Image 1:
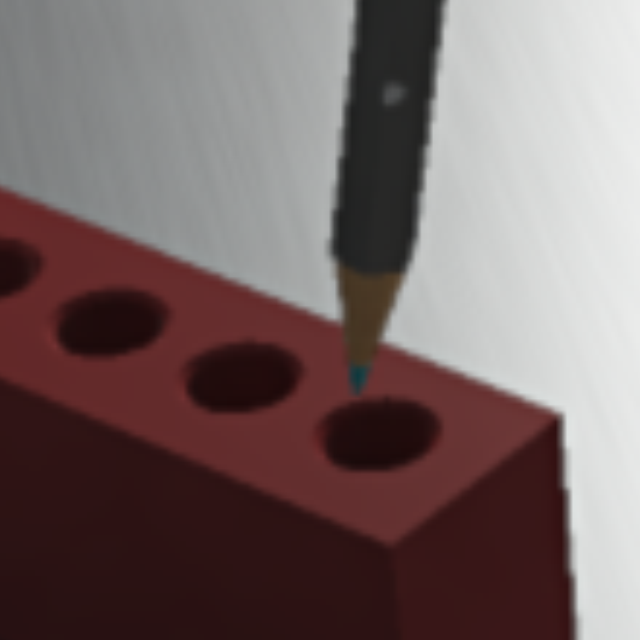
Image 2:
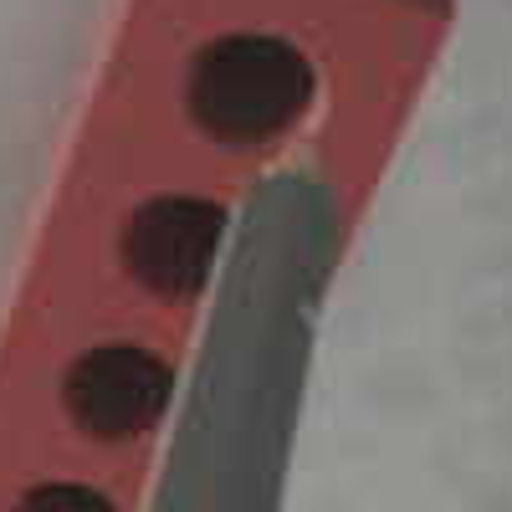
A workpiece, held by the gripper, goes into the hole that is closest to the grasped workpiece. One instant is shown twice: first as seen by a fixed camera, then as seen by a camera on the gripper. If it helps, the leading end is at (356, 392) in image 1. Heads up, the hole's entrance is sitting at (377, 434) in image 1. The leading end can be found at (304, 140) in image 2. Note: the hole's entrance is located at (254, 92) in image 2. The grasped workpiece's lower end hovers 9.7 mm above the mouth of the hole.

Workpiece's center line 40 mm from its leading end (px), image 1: (390, 94)
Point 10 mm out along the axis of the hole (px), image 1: (369, 362)
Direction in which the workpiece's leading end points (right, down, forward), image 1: [-0.19, 0.81, 0.55]
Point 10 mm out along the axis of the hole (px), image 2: (246, 143)
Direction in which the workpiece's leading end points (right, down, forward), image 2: [0.19, -0.35, 0.92]
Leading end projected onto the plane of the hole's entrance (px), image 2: (311, 90)
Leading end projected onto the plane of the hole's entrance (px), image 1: (363, 462)
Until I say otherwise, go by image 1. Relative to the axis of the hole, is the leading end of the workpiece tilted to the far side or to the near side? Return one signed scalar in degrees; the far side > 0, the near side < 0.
3
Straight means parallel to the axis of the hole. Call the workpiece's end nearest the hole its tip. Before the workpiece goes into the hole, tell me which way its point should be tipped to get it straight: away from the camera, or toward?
Toward
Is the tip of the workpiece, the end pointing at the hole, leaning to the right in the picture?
No
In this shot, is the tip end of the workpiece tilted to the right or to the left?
It's tilted to the left.
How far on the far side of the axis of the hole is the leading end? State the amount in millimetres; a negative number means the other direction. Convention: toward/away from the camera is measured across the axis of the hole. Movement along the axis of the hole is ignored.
-5.3
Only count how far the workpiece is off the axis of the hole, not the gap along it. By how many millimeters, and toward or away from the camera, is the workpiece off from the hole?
5.3 mm toward the camera.
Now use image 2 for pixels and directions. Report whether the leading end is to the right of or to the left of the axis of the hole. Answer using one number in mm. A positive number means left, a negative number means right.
-5.5
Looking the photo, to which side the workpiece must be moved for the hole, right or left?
Left
